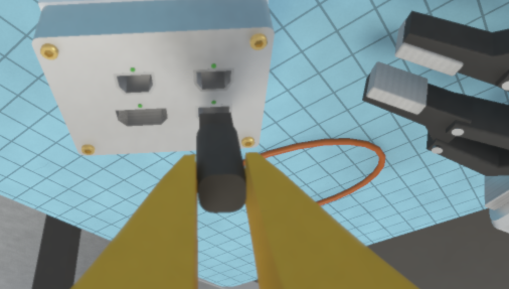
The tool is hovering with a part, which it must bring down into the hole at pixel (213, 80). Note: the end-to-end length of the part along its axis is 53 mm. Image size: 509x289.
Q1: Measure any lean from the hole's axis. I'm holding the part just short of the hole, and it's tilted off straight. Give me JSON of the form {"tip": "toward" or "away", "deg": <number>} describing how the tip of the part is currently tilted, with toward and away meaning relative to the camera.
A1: {"tip": "away", "deg": 25.4}

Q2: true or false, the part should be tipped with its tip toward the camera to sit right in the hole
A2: true

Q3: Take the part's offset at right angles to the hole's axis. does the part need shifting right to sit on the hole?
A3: yes

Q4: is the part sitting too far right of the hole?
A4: no

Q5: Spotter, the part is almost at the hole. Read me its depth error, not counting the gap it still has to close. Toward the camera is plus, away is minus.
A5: -13.6 mm

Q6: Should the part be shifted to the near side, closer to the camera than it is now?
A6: Yes

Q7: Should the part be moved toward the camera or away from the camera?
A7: toward the camera
